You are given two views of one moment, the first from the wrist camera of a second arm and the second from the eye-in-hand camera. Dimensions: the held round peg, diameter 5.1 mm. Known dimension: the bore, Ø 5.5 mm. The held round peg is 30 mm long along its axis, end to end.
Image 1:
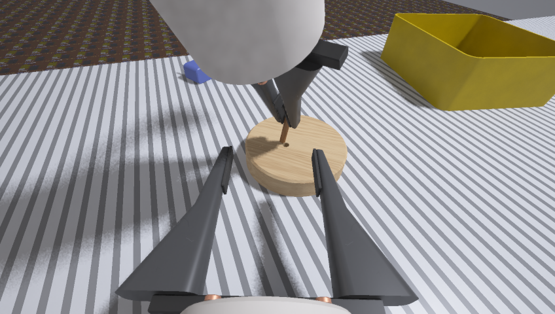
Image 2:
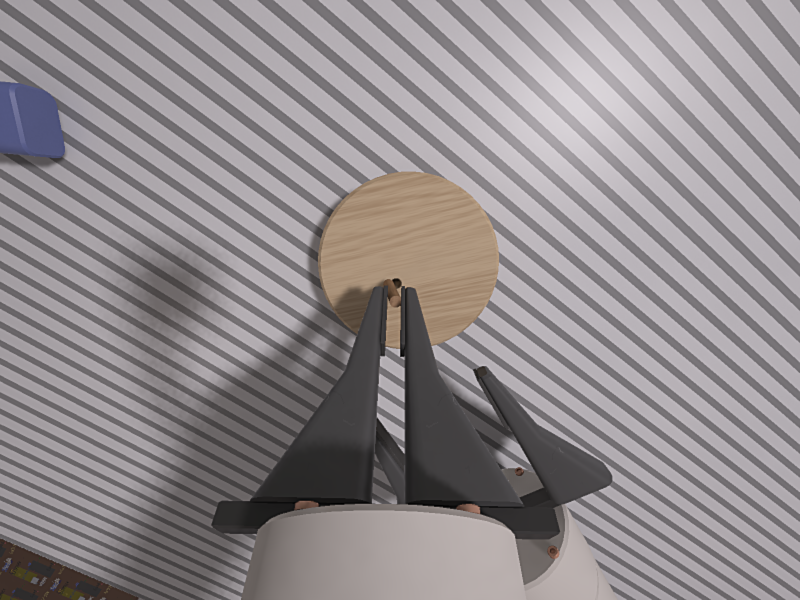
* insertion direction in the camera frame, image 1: [-0.04, 0.71, 0.70]

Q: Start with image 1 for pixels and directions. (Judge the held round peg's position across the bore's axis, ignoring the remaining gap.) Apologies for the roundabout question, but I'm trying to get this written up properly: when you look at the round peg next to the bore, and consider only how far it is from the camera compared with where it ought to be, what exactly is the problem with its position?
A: It's too far from the camera

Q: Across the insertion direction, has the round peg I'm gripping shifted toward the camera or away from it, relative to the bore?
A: It has shifted away from the camera.
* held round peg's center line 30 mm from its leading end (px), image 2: [395, 301]
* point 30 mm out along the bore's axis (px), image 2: [395, 302]
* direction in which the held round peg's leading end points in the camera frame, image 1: [-0.16, 0.67, 0.72]

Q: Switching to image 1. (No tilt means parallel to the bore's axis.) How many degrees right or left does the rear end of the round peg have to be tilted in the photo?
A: 7° left.

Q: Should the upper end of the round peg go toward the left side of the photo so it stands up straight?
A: Yes
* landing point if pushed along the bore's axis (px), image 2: [388, 283]
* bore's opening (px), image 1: [285, 144]
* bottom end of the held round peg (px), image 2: [388, 284]
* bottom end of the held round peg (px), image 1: [282, 141]
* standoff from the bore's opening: 2.0 mm
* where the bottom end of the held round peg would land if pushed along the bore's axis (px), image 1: [282, 142]
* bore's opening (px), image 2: [396, 283]

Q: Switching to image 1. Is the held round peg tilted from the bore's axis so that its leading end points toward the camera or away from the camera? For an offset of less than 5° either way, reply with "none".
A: none
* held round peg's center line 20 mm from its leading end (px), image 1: [286, 123]
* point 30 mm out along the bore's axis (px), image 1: [288, 115]

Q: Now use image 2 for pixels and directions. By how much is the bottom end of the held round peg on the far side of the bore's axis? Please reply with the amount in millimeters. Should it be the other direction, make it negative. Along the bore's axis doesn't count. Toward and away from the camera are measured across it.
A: -0.2
